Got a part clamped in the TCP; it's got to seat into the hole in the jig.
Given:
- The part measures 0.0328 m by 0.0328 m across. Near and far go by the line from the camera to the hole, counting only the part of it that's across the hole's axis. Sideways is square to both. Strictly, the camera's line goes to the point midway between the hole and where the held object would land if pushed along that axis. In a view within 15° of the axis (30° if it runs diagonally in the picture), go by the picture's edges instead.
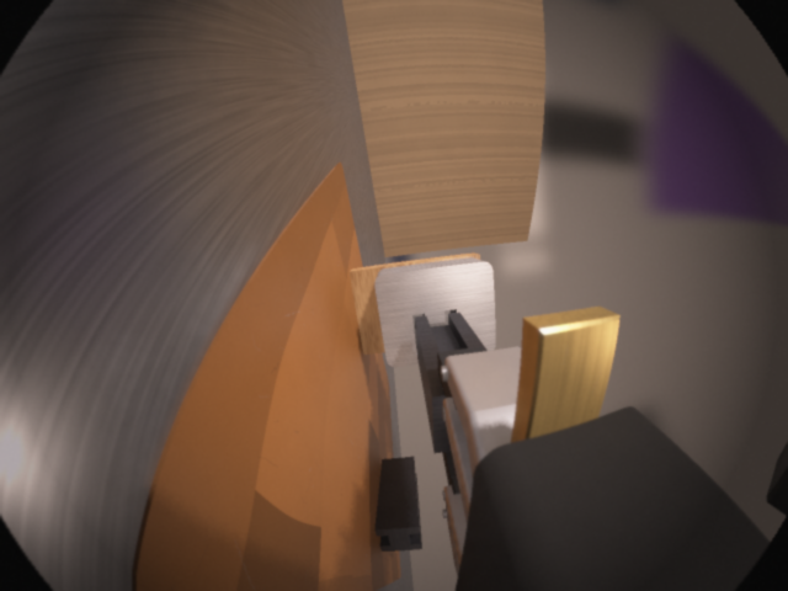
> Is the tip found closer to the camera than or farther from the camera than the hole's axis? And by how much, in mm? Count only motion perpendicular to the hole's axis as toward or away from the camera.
1.3 mm closer
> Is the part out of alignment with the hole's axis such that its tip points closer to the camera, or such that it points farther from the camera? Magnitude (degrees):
2° closer
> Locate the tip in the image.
(438, 335)
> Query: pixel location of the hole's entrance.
(436, 333)
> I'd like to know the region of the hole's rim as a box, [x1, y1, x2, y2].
[412, 310, 459, 354]
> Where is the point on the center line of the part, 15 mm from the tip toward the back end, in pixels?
(441, 344)
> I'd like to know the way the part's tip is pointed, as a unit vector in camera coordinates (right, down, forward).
[-0.01, -0.25, 0.97]
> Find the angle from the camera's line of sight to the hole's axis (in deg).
22
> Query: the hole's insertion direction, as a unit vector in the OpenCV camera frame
[0.00, -0.22, 0.98]
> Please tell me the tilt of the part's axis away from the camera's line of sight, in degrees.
25
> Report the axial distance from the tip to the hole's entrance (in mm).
9.6
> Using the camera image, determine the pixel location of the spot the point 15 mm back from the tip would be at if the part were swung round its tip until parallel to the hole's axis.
(441, 343)
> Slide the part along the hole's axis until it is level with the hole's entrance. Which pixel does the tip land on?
(436, 331)
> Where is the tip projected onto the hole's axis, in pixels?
(438, 337)
